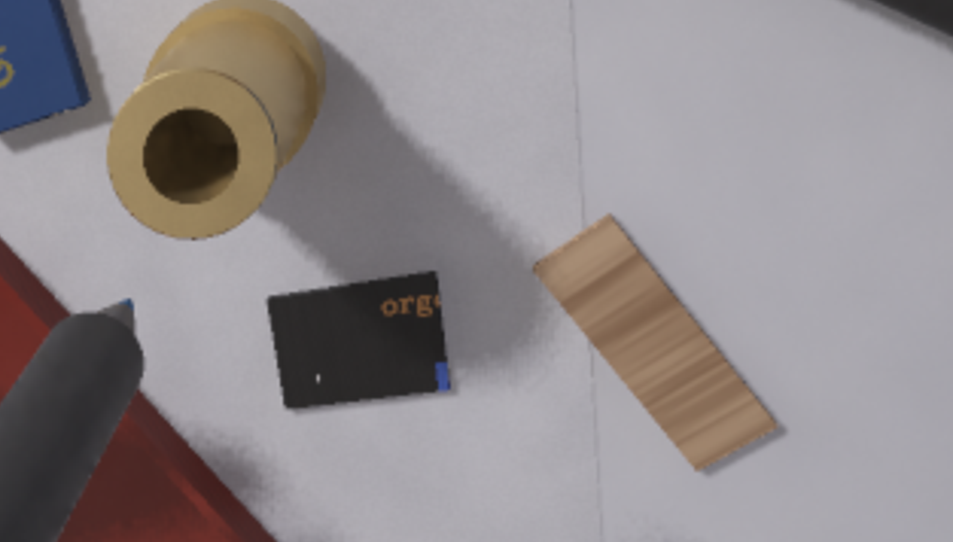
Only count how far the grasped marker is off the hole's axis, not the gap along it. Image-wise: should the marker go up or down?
Up
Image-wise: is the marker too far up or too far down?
Too far down
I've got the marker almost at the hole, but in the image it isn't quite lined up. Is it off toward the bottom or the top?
bottom
